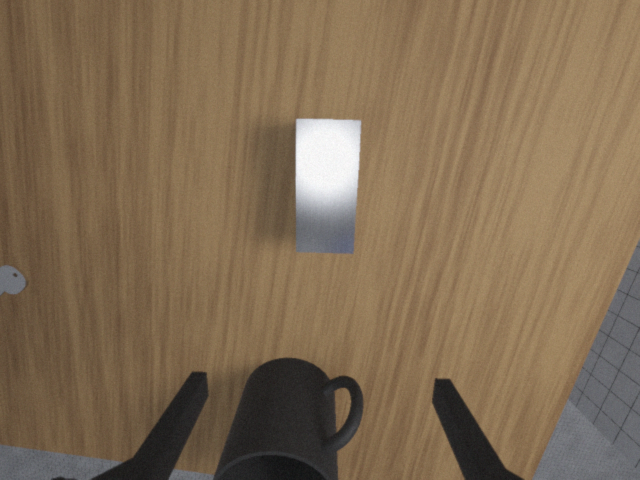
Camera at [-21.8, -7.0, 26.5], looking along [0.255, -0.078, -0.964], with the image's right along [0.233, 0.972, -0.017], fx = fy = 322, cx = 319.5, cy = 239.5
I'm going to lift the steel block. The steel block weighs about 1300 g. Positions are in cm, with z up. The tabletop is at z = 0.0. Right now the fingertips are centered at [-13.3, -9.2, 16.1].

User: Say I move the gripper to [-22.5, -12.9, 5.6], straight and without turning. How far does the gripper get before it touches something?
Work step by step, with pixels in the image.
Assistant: Path of the gripper's tip: [320, 387] to [232, 162]
Height above the table: 16.1 cm to 5.6 cm
Nothing is in the way.
Answer: All the way

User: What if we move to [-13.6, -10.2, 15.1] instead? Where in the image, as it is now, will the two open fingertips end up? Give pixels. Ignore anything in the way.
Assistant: [193, 365] and [402, 371]

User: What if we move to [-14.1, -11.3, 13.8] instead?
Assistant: [178, 343] and [369, 348]

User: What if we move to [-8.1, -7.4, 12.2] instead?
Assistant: [297, 407] and [458, 411]

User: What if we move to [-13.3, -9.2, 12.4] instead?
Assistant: [234, 332] and [409, 336]
